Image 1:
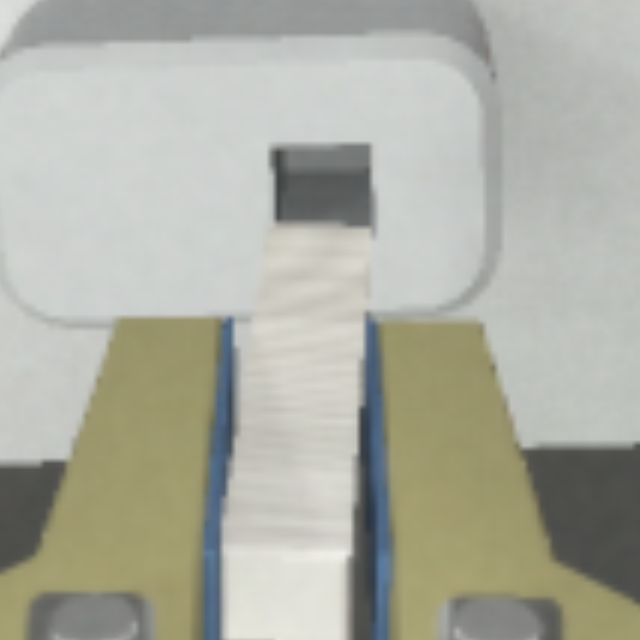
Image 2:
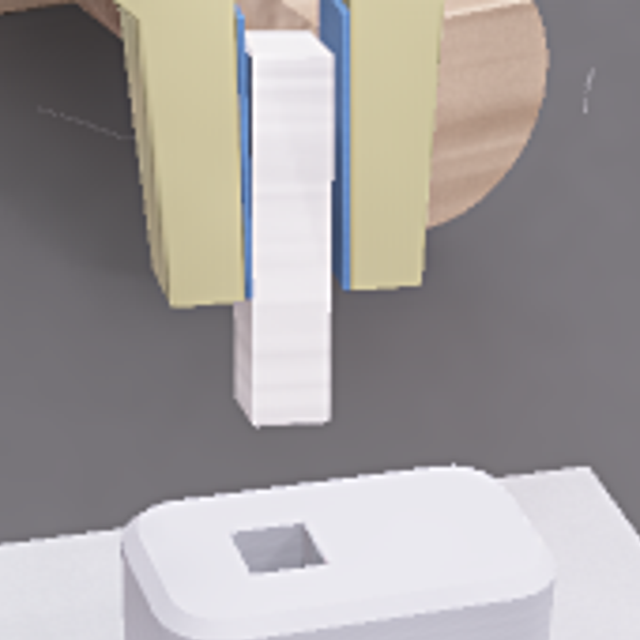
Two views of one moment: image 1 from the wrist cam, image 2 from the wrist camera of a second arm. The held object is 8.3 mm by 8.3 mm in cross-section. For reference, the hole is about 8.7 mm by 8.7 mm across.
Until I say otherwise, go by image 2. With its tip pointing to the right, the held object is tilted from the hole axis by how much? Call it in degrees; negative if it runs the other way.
0.6
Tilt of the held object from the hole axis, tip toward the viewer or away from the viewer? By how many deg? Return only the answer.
Toward, 9.5 degrees
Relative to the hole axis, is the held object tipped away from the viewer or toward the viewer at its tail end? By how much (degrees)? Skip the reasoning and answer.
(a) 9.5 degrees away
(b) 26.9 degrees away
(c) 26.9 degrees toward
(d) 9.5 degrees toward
a
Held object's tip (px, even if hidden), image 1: (318, 266)
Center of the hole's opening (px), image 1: (323, 192)
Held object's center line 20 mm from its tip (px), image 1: (303, 417)
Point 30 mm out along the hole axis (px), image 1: (315, 338)
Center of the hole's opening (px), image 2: (277, 547)
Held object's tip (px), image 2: (281, 411)
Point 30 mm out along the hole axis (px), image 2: (281, 308)
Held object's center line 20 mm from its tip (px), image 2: (282, 230)
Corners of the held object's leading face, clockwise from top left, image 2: (239, 400), (306, 397), (324, 422), (255, 426)
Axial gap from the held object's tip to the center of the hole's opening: 17.9 mm
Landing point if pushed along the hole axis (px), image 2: (279, 550)
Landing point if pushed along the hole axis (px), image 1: (323, 185)
